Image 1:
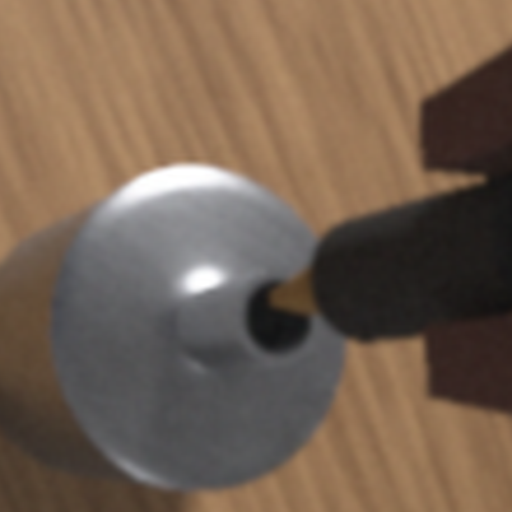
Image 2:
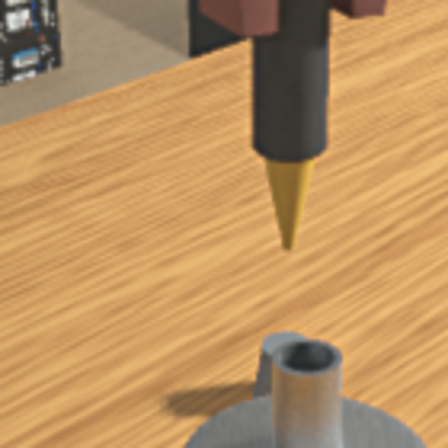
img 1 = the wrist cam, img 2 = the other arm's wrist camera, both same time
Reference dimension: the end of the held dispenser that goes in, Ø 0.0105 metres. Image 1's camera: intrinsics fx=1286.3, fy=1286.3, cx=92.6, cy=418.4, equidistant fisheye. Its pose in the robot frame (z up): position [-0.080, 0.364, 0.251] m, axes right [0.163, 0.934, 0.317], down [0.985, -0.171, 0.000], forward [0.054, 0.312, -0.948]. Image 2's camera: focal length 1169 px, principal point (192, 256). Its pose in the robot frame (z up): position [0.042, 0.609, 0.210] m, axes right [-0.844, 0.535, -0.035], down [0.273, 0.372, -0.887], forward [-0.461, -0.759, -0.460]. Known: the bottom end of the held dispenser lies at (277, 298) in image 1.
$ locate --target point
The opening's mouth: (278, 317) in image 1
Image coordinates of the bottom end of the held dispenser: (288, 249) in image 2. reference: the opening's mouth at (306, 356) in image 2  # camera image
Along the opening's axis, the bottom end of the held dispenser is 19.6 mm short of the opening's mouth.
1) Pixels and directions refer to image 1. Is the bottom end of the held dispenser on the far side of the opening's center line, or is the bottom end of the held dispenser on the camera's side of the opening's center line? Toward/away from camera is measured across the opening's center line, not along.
Camera's side

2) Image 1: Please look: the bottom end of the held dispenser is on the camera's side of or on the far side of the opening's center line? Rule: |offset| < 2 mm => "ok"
Camera's side

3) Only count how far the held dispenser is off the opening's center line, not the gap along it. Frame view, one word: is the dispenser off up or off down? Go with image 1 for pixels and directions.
up

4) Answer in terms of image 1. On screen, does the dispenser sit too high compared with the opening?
Yes

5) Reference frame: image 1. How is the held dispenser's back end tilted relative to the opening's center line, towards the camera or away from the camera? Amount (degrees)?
0°
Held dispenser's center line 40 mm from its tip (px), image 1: (451, 262)
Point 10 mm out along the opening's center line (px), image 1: (310, 312)
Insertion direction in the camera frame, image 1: [-0.32, 0.00, 0.95]
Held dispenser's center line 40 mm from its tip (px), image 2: (290, 56)
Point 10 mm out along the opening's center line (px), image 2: (307, 313)
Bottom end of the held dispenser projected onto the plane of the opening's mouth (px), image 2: (288, 332)
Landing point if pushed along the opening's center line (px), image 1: (216, 309)

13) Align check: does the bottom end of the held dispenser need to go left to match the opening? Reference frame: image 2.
No

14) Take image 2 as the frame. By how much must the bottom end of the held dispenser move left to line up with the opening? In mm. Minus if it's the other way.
-4
